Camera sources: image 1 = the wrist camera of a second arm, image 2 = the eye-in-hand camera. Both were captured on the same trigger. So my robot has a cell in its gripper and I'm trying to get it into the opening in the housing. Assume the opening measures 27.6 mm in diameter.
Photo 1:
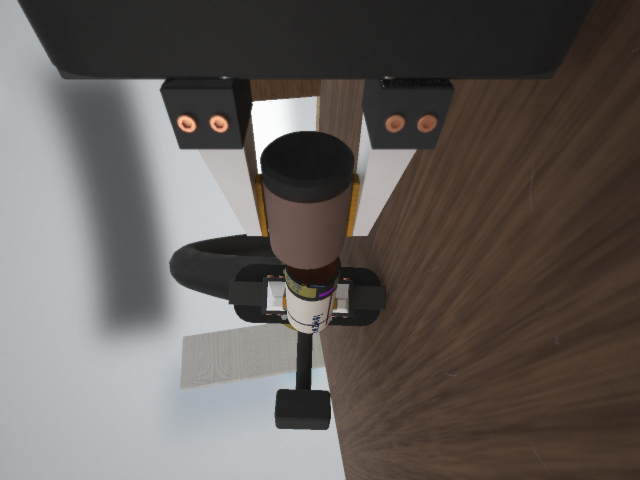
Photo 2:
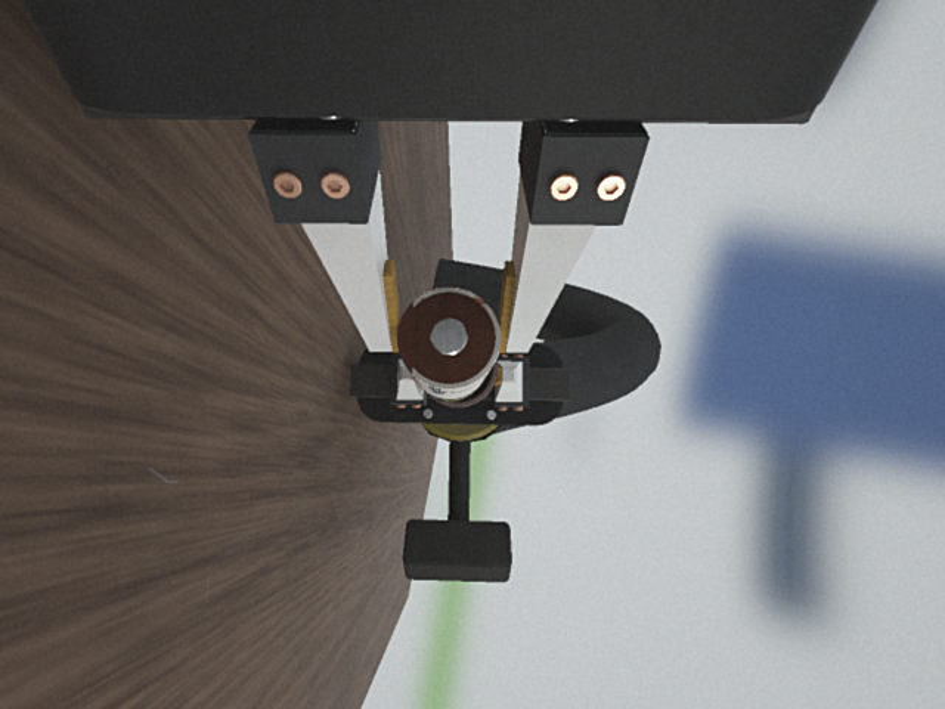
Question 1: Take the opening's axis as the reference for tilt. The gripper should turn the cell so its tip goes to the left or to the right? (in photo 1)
So the tip goes to the left.
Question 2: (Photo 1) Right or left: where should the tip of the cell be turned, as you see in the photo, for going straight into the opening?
left
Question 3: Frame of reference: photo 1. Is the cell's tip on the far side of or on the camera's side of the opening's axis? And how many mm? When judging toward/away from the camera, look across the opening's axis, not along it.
0.5 mm to the camera's side
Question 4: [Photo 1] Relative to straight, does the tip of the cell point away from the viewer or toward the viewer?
toward
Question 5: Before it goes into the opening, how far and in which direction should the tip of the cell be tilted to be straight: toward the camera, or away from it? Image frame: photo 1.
3° away from the camera
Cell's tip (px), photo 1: (312, 263)
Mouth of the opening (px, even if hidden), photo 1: (307, 240)
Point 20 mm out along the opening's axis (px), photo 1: (307, 268)
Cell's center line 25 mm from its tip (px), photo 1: (310, 290)
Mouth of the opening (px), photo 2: (457, 366)
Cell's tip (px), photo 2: (449, 364)
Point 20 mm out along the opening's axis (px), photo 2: (456, 361)
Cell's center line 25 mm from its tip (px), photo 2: (449, 353)
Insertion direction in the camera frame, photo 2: [0.03, 0.12, 0.99]
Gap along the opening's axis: 15.4 mm
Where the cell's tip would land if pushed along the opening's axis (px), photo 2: (451, 367)
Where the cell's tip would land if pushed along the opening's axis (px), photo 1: (313, 241)
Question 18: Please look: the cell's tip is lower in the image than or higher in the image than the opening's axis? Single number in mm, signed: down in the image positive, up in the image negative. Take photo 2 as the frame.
0.5
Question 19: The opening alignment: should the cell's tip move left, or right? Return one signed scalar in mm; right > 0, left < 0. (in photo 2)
2.6
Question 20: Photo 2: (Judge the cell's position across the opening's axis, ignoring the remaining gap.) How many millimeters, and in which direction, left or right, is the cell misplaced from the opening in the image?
2.6 mm, left
